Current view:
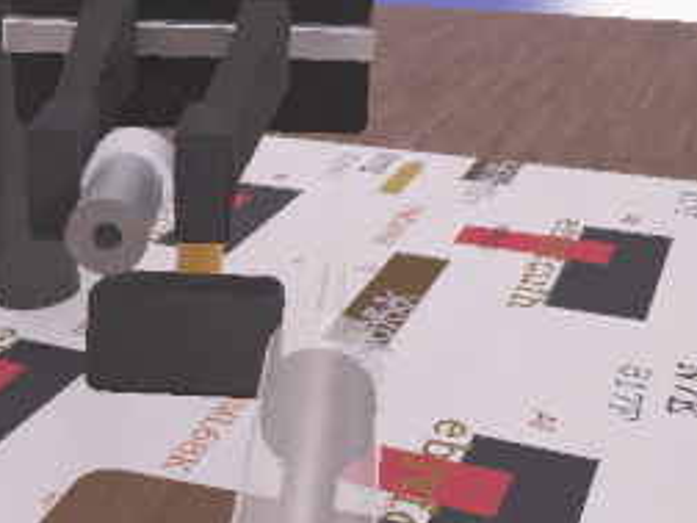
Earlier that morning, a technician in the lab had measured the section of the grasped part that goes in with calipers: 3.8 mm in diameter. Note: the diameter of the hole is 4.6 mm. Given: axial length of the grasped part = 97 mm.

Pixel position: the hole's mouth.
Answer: (106, 237)

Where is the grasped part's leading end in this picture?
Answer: (336, 267)

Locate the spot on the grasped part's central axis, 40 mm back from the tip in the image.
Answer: (311, 466)

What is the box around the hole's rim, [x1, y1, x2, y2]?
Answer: [91, 223, 121, 251]

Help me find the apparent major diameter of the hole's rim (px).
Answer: 30 px

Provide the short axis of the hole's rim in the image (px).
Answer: 27 px

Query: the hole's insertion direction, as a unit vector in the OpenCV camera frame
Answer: [0.01, -0.26, 0.96]

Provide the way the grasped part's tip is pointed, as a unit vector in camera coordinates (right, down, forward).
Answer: [0.10, -0.39, 0.92]

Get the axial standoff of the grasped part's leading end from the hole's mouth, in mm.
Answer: 10 mm

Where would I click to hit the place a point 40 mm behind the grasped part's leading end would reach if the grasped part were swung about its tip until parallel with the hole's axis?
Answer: (345, 428)

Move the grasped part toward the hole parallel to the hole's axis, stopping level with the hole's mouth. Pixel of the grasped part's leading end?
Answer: (334, 237)

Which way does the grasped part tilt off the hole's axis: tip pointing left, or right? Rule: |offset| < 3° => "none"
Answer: right

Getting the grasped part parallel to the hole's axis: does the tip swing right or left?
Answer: left

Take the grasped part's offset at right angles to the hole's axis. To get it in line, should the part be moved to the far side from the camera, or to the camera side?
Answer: To the far side from the camera, 6 mm.

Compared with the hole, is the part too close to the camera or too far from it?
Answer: Too close

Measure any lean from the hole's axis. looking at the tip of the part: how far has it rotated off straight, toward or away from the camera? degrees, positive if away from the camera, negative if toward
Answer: -8.3°

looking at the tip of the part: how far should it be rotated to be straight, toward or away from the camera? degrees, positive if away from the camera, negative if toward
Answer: +8.3°
